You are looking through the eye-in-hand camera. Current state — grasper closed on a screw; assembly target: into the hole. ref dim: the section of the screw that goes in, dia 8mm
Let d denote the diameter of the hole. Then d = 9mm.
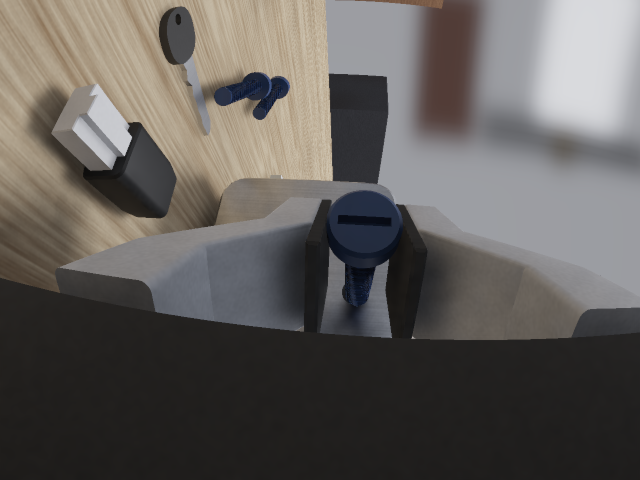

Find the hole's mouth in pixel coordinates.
(355, 292)
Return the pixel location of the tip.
(357, 295)
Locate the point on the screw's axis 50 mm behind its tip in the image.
(364, 225)
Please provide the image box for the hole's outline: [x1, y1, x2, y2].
[341, 279, 368, 304]
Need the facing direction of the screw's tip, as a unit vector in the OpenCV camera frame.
[0.07, 0.42, 0.90]
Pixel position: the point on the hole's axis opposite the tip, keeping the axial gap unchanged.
(355, 289)
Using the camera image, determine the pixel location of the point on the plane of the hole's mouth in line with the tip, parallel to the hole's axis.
(356, 297)
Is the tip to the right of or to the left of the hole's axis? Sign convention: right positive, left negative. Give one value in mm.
+0.9
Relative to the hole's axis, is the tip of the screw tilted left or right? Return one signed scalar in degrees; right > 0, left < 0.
+1
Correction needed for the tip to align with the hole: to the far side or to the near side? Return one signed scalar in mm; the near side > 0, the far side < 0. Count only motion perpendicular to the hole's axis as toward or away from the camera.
-1.8
